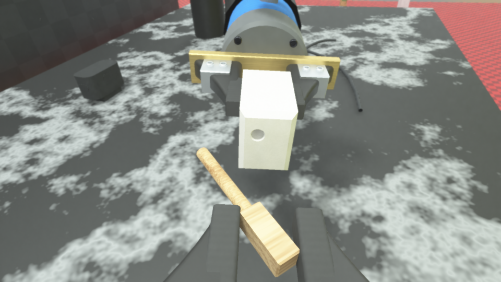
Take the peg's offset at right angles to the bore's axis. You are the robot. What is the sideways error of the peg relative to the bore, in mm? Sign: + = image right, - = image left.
-21.8 mm

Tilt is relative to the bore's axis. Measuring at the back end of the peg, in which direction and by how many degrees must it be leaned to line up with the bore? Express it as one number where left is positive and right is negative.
+35°

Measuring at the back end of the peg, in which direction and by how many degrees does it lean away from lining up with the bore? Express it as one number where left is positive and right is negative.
-35°
